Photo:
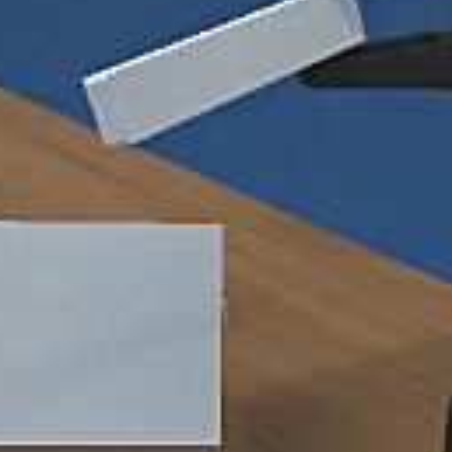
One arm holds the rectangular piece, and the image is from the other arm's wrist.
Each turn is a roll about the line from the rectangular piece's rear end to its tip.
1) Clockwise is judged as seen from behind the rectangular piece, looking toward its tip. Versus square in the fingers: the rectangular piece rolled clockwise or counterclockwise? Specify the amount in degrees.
clockwise, 22°

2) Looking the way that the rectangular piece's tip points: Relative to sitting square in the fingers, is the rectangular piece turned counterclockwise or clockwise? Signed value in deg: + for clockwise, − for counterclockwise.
+22
